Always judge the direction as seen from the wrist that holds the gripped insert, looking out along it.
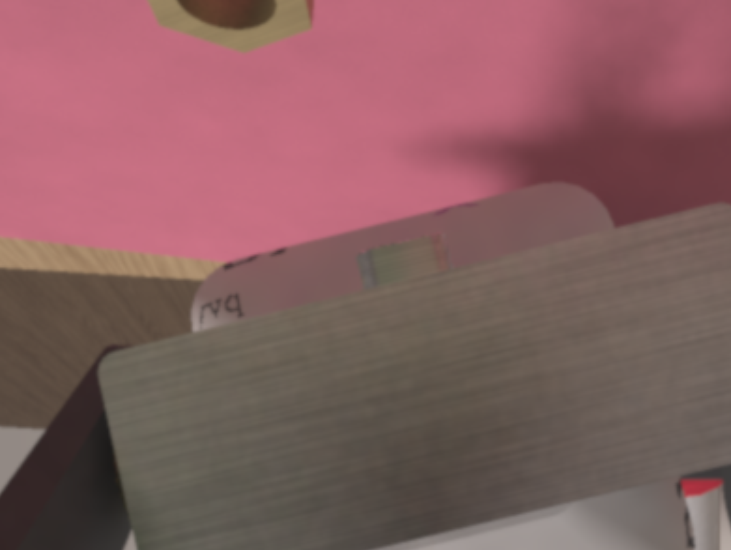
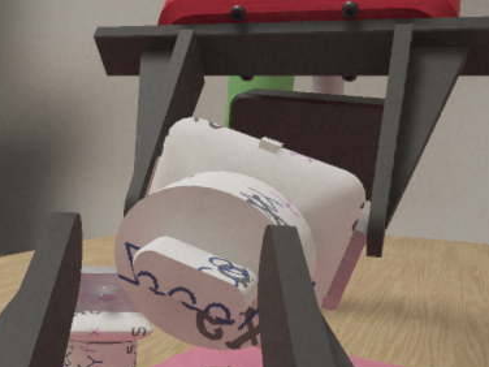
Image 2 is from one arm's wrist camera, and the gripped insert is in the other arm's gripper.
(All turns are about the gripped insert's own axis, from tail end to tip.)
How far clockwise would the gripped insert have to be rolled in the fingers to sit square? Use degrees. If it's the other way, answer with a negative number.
17

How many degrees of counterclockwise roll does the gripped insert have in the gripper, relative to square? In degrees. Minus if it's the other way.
17
